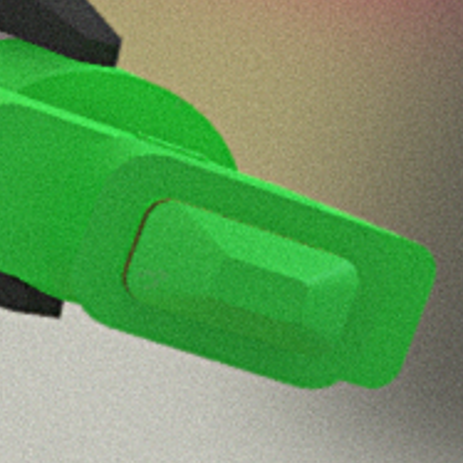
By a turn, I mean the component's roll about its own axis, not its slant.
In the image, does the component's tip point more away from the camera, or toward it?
Toward

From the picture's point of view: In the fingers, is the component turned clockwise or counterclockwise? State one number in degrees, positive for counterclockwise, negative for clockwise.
-8

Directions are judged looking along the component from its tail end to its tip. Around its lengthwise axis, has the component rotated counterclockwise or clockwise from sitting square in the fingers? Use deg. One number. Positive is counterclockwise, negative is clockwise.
8
